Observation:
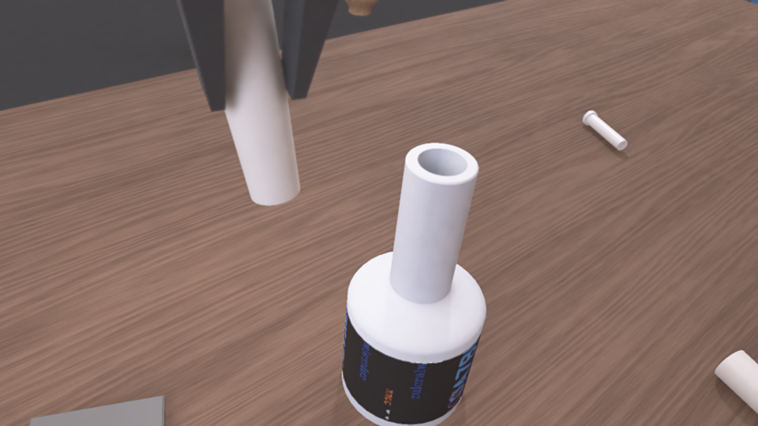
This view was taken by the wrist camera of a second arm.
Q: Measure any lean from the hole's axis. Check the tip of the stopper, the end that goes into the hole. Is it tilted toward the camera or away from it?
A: Toward the camera
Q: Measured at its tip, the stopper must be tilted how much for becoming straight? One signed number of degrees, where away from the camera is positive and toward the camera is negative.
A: +5°
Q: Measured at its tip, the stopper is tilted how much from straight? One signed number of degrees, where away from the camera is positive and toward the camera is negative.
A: -5°
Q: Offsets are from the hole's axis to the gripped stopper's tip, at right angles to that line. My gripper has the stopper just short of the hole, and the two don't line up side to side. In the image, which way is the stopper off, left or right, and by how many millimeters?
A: Left, 36.4 mm
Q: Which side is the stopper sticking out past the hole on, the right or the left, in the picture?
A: left
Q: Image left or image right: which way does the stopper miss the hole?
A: Image left
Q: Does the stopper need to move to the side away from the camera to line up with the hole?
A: Yes
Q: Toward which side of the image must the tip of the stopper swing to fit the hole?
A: Left
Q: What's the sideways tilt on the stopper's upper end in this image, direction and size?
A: Left, 10°
